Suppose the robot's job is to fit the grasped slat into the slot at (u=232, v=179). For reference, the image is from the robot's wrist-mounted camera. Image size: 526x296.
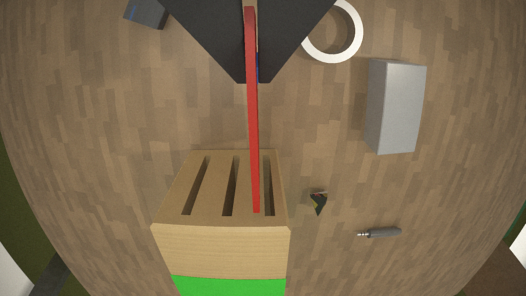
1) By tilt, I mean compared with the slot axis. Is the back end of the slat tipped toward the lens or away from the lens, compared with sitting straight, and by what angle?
Toward the lens, 4°
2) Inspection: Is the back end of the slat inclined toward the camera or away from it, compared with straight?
The back end is inclined 4° toward the camera.
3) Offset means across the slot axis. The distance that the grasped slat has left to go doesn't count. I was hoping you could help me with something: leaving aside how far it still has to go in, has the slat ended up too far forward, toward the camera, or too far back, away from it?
forward
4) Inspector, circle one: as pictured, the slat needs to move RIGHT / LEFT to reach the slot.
Left
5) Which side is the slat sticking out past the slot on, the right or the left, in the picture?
right
